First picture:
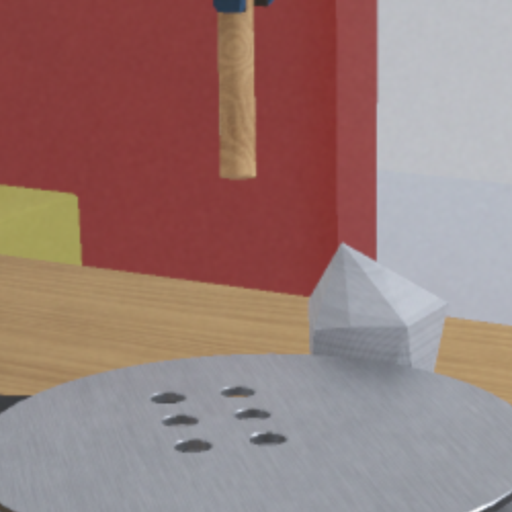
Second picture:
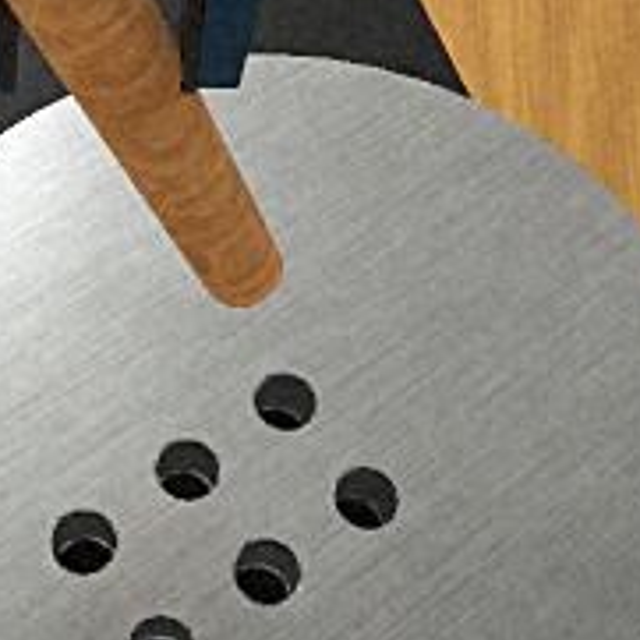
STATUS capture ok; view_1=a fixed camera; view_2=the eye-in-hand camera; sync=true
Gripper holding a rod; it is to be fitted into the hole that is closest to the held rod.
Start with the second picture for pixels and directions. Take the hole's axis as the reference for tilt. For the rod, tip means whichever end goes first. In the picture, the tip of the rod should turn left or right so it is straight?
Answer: left
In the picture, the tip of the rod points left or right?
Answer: right
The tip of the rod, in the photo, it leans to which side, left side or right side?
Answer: right
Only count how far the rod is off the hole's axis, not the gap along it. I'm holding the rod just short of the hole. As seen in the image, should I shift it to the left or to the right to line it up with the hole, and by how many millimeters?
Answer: To the left, 4.1 mm
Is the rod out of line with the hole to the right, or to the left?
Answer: right
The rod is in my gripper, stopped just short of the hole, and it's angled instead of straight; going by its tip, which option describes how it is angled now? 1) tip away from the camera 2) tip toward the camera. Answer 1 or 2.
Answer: 1
